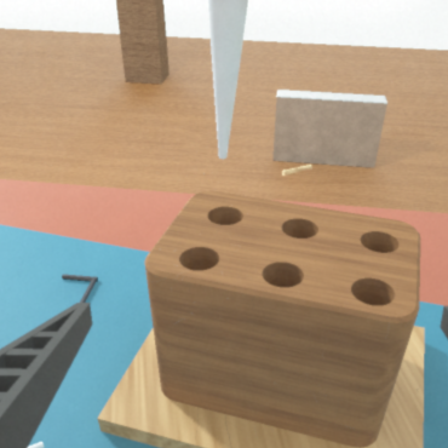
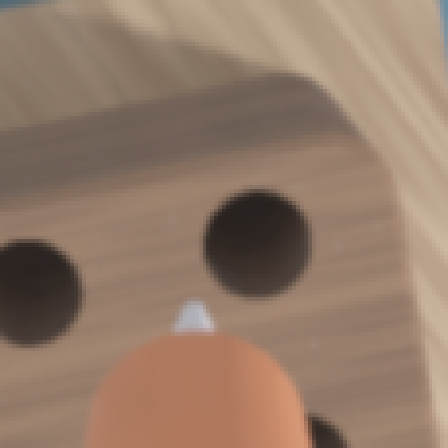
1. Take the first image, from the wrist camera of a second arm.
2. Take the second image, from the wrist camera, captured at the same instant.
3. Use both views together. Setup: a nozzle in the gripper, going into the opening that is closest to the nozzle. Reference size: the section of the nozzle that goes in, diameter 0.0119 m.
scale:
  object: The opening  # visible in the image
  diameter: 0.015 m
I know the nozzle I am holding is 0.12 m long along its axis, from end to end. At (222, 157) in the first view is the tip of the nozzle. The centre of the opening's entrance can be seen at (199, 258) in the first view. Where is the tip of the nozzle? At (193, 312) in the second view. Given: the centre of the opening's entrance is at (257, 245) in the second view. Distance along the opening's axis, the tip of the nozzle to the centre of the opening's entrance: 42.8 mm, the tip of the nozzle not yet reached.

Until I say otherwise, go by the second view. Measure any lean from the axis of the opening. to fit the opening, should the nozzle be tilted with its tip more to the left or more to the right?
left
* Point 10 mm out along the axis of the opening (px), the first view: (198, 236)
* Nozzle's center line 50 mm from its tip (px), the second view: (196, 431)
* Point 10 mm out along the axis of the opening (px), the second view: (262, 259)
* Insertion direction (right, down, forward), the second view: [-0.02, -0.39, 0.92]
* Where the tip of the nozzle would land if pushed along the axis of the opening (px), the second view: (180, 243)
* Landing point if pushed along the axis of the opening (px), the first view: (223, 267)
